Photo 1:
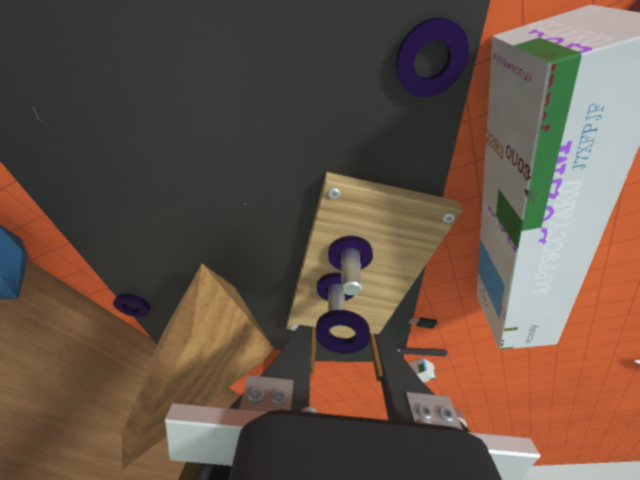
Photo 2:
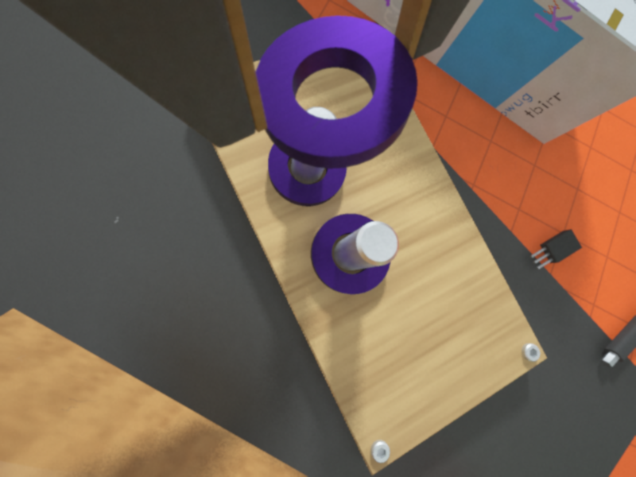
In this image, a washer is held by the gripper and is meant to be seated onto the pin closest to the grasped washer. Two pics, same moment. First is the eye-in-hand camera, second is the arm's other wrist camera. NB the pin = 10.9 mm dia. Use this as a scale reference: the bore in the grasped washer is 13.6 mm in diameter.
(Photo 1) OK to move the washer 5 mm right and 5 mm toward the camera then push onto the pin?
No. Swing the washer's tail end 4.8 degrees right and 11.1 degrees away from the camera, pivoting on its leading end. Then make that move, and guide it straight on.
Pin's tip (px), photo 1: [351, 289]
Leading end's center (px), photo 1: [342, 328]
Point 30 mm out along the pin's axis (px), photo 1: [354, 342]
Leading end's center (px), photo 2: [333, 100]
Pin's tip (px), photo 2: [319, 124]
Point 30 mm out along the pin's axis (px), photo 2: [350, 13]
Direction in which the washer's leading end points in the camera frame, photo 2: [0.06, 0.22, 0.97]
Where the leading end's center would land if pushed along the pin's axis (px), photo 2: [317, 151]
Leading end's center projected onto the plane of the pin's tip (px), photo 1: [342, 295]

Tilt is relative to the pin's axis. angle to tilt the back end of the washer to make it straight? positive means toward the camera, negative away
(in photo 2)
+1.6°

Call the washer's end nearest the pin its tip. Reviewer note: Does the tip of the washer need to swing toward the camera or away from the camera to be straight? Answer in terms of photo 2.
The tip needs to swing 1.6° away from the camera.
